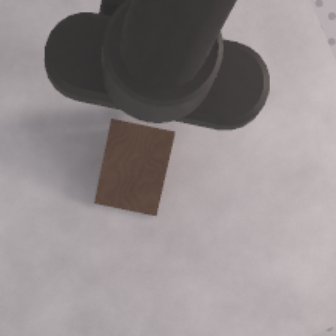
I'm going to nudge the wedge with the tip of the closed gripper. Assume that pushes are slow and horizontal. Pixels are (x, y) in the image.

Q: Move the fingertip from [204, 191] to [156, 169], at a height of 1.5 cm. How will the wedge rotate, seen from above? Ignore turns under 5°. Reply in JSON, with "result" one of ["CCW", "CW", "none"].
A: {"result": "none"}
